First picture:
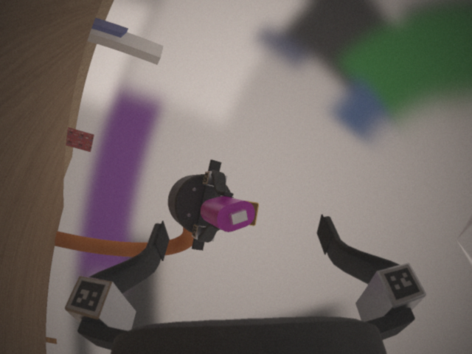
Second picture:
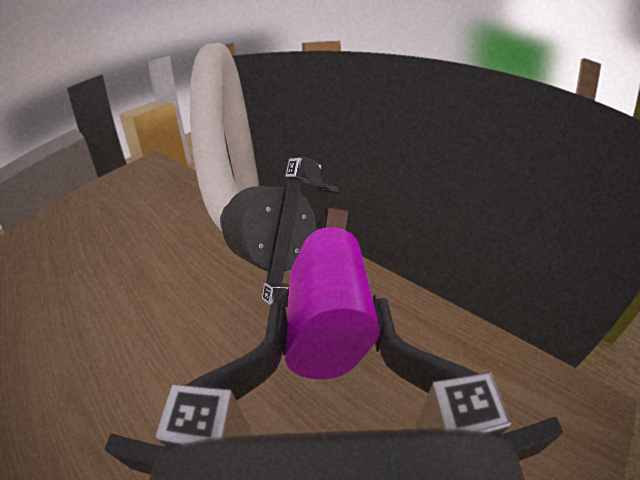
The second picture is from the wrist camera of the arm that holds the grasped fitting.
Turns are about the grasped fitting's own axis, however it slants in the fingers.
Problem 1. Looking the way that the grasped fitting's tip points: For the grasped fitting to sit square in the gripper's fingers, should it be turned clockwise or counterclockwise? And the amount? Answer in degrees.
counterclockwise, 26 degrees
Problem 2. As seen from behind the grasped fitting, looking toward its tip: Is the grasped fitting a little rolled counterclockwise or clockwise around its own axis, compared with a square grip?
clockwise
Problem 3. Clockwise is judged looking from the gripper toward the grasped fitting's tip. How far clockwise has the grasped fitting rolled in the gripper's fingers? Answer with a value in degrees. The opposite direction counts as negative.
26
